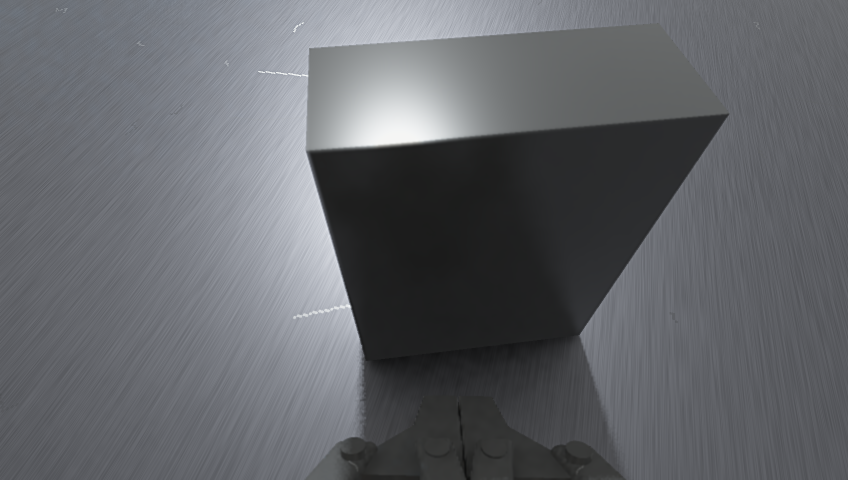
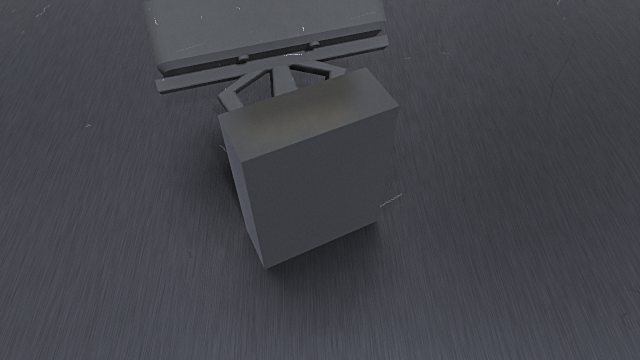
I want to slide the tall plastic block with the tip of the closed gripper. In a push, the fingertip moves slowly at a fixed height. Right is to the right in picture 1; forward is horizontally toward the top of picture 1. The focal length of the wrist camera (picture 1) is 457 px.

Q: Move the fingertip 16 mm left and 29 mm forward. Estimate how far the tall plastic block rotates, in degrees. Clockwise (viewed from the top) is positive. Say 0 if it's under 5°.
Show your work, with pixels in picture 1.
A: The push goes from [457, 413] to [392, 298].
In picture 1, it goes mostly up.
The center of mass is at [479, 229]. Projected to the push's height, it's at [469, 291].
The push's line passes left of the center of mass.
Pushing up, left of the center of mass, turns it clockwise.
Answer: 26
